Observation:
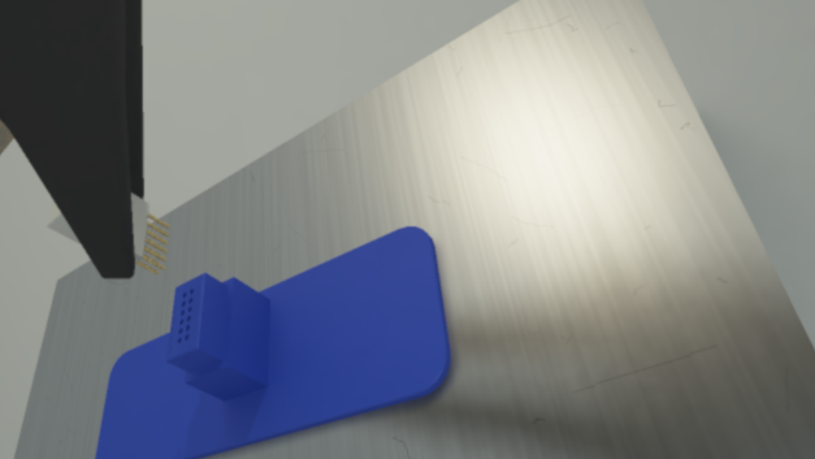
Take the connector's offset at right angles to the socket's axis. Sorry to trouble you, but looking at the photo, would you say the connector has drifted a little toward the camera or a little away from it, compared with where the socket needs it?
away
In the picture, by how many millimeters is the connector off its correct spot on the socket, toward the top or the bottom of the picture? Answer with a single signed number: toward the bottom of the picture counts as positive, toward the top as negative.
-11.2 mm
